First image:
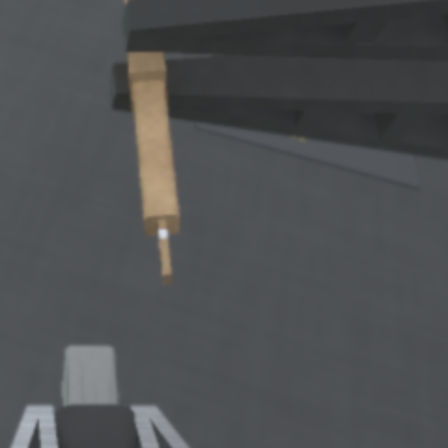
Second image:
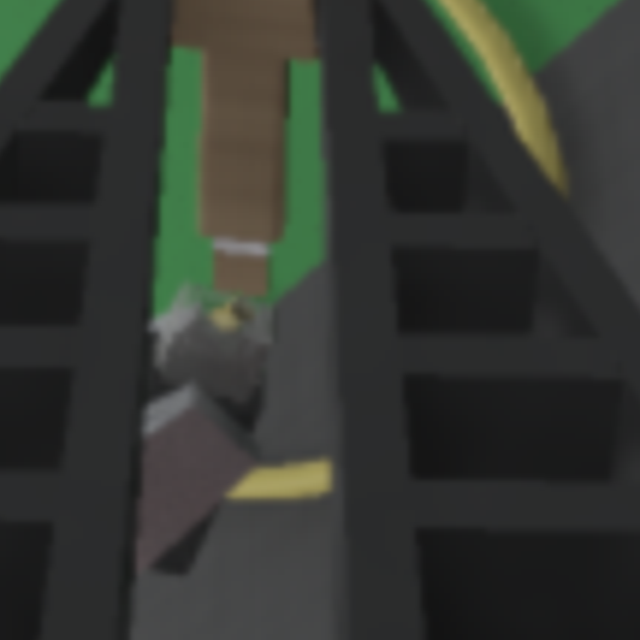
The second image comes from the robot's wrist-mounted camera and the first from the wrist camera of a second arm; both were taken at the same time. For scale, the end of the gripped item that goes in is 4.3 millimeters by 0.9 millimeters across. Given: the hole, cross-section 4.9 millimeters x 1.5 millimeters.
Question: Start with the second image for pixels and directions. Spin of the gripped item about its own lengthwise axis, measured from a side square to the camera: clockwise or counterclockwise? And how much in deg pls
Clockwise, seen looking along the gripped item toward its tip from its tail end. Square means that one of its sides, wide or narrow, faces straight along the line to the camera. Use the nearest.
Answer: Unclear from this view: probably between 29° clockwise and 16° counterclockwise. I'd look again from closer, or from another side.
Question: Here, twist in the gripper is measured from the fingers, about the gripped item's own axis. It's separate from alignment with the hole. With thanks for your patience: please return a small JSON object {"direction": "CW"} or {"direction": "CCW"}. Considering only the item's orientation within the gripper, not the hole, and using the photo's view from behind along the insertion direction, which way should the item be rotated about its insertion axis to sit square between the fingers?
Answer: {"direction": "CCW"}
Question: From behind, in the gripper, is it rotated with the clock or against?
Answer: with
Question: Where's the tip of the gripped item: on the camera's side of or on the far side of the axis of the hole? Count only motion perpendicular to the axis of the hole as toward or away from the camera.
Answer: Camera's side
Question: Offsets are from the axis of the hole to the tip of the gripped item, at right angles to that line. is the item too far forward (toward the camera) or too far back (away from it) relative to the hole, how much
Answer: too far forward, 10 mm
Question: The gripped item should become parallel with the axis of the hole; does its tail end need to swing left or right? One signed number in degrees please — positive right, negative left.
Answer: 17
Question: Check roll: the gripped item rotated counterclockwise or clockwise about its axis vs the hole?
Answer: Clockwise
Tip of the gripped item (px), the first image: (167, 279)
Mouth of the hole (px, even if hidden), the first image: (87, 365)
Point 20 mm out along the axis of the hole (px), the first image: (77, 218)
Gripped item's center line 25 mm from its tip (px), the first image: (147, 84)
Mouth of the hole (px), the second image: (229, 309)
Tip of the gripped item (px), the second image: (241, 291)
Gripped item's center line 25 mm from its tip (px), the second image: (246, 25)
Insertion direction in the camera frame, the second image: [-0.32, 0.81, 0.50]
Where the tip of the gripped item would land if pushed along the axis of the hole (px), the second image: (203, 378)
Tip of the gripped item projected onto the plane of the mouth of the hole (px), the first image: (177, 355)
